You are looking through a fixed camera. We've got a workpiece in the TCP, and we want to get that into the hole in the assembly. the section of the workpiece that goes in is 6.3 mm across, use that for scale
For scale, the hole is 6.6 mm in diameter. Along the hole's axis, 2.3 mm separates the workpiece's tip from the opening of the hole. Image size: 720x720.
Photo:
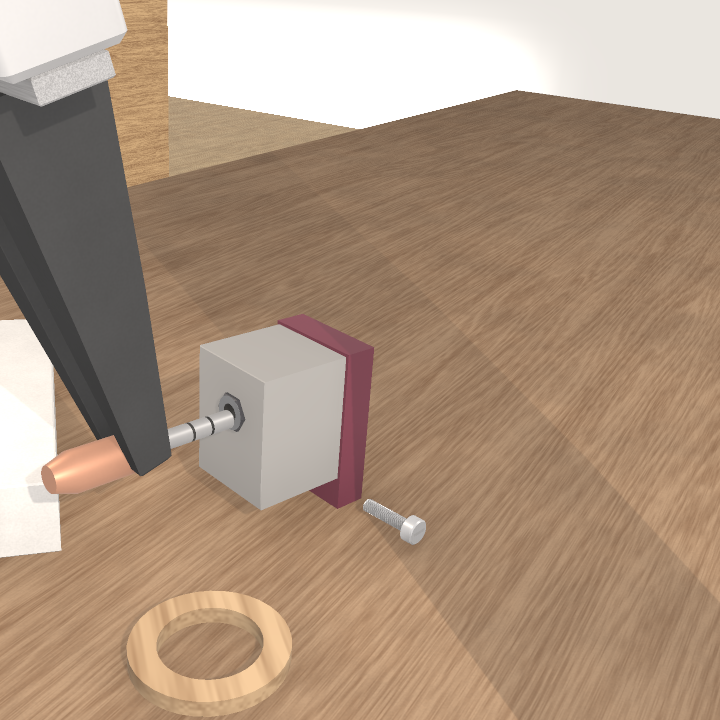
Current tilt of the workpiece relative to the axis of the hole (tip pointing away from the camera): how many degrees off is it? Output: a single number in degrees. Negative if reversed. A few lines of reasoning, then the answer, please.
Tip at [230, 418]
50 mm back along its center line: [98, 462]
If it were straight, that would be at [95, 463]
The difference has a component of 3.0 px toward the camera
At about 1.42 px/mm, that's 3.0 / 1.42 = 2.1 mm
Its tail end leans asin(2.1 / 50) = 2° that way, so its tip points away from the camera
=> 2
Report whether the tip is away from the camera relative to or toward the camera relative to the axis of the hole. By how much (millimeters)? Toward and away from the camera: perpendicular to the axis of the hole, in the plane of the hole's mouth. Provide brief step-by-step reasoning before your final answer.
Tip at [230, 418], hole at [229, 412]
Gap along the axis ≈ 2.3 mm
Pushed straight in, it lands at [235, 416]
Its miss has a component of 4.9 px toward the camera
Scale that way ≈ 1.6 px/mm
Offset = 4.9 / 1.6 = 3.1 mm
=> Toward, 3.1 mm
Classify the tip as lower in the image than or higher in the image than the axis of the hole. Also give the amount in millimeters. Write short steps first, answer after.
Tip at [230, 418], hole at [229, 412]
Gap along the axis ≈ 2.3 mm
Pushed straight in, it lands at [235, 416]
Its miss has a component of 5.4 px down in the image
Scale that way ≈ 2.96 px/mm
Offset = 5.4 / 2.96 = 1.8 mm
=> Lower, 1.8 mm
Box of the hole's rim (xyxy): [223, 403, 235, 422]
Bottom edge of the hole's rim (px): [232, 422]
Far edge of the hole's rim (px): [224, 414]
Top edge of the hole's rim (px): [226, 403]
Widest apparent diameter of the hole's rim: 19 px
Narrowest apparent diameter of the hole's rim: 10 px
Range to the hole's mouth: 32.4 cm
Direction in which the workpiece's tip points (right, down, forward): [0.69, -0.22, 0.68]
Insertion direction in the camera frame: [0.72, -0.23, 0.65]
